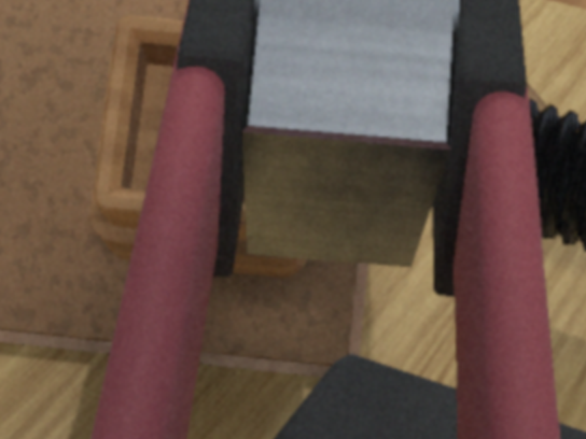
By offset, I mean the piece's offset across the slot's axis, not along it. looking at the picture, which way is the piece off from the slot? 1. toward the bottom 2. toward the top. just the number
1
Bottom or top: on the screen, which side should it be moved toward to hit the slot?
top
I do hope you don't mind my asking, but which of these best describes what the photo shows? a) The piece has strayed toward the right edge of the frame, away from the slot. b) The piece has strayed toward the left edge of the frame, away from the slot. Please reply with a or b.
a
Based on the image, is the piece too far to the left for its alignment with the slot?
No
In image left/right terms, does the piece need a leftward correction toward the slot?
Yes
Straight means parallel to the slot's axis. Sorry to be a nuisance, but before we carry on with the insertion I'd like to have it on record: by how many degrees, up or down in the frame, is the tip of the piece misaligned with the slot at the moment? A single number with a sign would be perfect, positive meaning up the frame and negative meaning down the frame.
-6°
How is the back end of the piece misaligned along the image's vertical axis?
Tilted up
